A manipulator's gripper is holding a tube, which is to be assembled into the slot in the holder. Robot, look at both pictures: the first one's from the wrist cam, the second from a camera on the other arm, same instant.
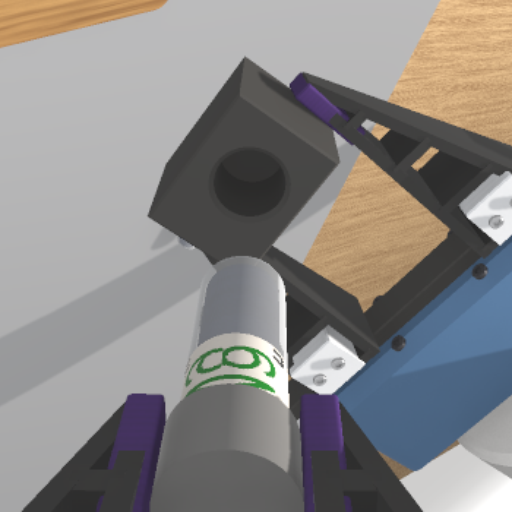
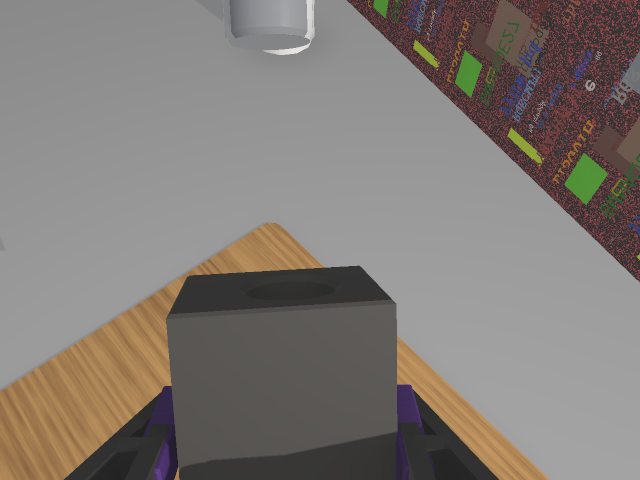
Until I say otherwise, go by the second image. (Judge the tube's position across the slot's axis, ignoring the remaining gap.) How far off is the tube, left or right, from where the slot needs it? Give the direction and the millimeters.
1.8 mm left

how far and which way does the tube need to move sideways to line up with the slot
1.8 mm right

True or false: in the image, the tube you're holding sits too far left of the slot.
True

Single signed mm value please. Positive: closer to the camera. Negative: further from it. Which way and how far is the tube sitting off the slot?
1.5

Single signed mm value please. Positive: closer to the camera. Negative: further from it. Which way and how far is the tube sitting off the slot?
1.5
